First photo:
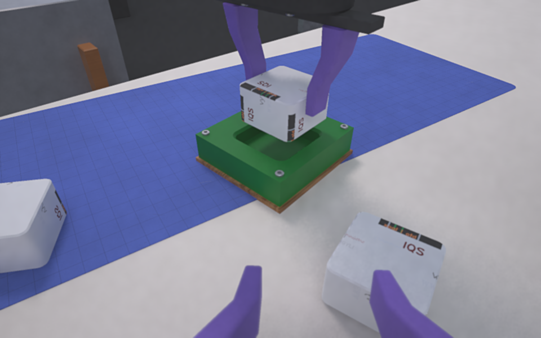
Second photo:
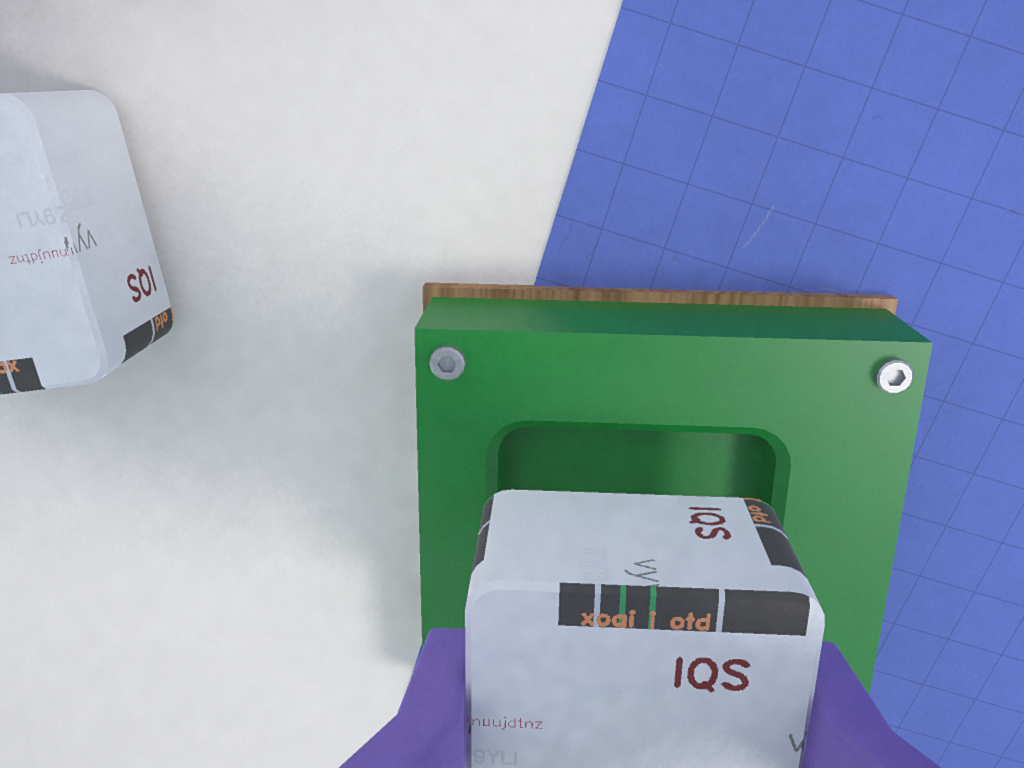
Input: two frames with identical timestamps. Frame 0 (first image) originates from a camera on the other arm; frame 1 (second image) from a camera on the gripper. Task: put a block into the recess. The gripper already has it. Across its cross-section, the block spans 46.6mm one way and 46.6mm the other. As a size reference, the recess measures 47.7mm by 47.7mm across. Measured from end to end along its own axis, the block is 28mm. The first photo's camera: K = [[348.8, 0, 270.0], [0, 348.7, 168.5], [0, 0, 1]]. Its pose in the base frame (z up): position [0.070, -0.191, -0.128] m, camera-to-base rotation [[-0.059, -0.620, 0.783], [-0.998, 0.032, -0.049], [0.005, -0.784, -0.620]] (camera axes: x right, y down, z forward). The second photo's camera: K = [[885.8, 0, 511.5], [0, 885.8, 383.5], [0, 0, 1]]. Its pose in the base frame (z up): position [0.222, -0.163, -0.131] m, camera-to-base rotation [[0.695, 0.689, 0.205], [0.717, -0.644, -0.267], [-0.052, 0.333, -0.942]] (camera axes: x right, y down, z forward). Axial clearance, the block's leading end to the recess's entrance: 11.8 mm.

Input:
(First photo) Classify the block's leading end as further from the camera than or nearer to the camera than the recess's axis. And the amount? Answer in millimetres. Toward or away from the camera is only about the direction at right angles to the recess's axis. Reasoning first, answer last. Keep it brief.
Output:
The first photo: leading end at (283, 118), recess at (277, 133)
The second photo: leading end at (621, 617), recess at (630, 559)
Let g be the gap along the axis, d the offset away from the first photo's camera, and s the offset to the right in the first photo
s ≈ 4.3 mm
In the first photo it looks 11.0 mm out along the axis: 0.84 g + 0.54 d - 0.01 s = 11.0
In the second photo it looks -2.8 mm across the axis (right is positive): 0.48 d - 0.87 s = -2.8
Solving: g = 11.9 mm, d = 2.0 mm
=> 2.0 mm further
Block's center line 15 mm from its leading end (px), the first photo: (284, 100)
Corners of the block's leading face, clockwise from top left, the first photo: (240, 120), (280, 98), (326, 117), (288, 143)
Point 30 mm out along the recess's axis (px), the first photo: (278, 97)
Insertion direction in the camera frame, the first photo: [-0.01, 0.78, 0.62]
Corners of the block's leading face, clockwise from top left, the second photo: (487, 491), (773, 501), (744, 733), (486, 721)
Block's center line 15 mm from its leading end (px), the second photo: (628, 675)
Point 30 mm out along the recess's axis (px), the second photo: (645, 666)
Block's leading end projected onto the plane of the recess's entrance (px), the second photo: (617, 579)
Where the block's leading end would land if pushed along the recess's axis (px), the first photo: (283, 132)
